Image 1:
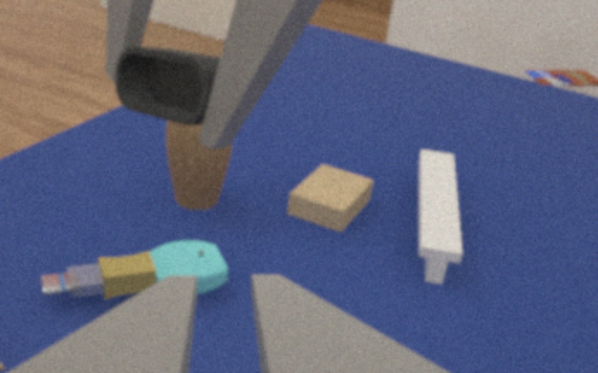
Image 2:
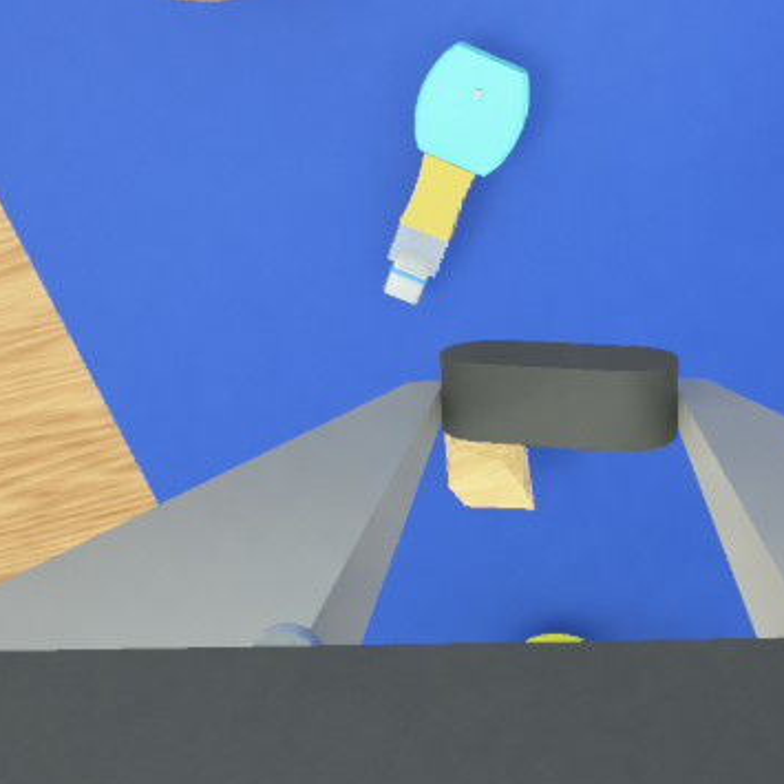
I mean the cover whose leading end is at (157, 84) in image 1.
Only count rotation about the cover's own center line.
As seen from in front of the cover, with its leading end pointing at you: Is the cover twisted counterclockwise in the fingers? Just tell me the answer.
yes
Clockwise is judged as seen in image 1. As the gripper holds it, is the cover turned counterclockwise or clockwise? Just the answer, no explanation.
counterclockwise
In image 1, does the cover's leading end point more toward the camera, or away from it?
toward
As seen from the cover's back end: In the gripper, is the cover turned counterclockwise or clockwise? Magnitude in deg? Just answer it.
clockwise, 15 degrees
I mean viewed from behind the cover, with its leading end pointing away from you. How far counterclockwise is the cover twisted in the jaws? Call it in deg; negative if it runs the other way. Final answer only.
-15
